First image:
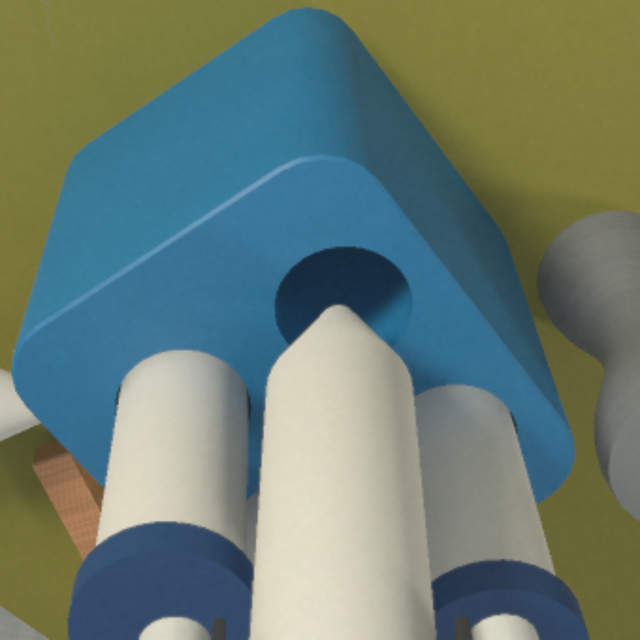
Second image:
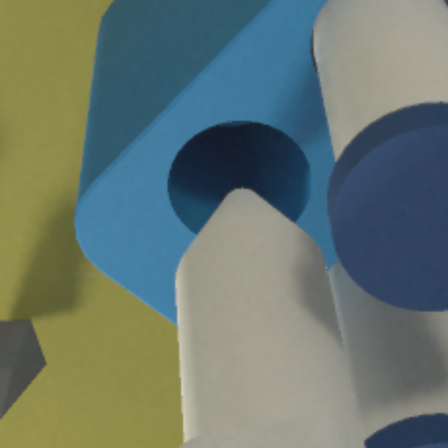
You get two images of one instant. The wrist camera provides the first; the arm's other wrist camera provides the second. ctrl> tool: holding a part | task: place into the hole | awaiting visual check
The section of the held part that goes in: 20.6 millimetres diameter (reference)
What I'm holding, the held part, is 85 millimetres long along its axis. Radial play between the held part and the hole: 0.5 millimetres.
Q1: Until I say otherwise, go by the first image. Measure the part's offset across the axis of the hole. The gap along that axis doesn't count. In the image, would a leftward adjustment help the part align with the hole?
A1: No
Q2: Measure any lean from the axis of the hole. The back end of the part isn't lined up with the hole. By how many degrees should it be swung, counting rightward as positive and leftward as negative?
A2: +2.8°
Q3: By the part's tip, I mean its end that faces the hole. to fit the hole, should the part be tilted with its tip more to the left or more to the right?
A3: left
